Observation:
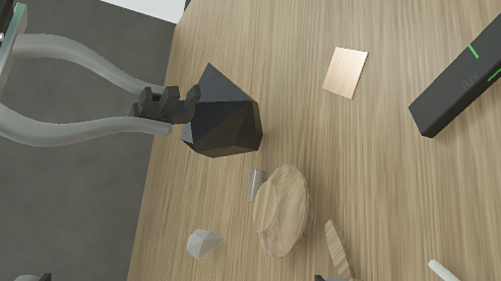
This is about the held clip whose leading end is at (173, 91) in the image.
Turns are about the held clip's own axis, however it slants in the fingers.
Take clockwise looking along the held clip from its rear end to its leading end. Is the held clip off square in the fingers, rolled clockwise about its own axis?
yes
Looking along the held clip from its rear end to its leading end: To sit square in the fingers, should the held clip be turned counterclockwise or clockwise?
counterclockwise
